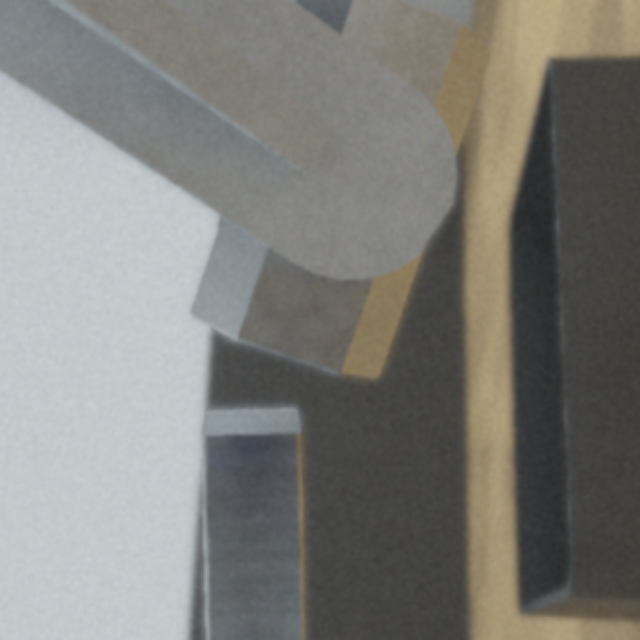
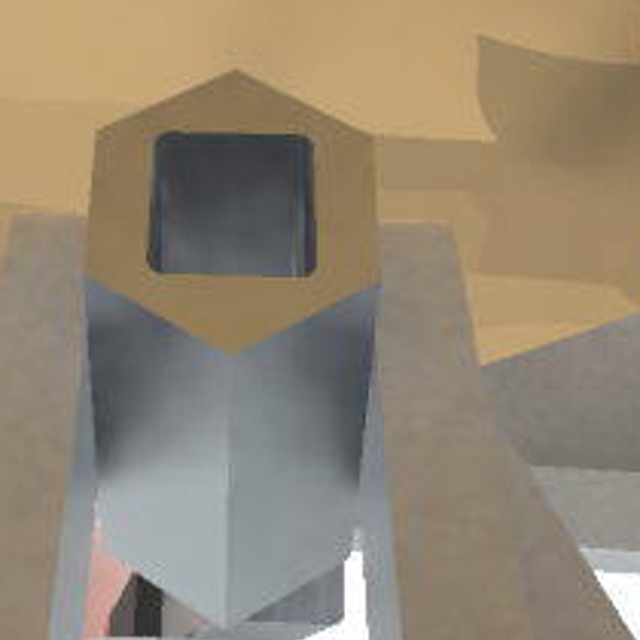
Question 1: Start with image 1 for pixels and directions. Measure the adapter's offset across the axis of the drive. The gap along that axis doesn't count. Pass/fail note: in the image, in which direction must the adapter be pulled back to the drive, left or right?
Left
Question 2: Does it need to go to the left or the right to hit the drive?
left
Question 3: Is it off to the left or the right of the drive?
right
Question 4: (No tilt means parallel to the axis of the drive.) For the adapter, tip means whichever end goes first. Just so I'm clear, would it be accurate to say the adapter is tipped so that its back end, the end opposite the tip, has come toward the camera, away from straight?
No
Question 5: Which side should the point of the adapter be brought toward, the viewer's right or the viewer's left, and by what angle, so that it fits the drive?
The viewer's right, 20.0°
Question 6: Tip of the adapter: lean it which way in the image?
Right
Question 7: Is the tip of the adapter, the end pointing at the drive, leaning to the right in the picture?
No
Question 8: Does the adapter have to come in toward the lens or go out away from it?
in
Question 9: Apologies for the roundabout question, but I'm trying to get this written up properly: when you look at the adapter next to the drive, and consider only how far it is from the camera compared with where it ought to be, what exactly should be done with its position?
Move it closer to the camera
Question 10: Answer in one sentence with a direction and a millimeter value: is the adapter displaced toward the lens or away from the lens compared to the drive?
It is displaced 3.2 mm away from the lens.
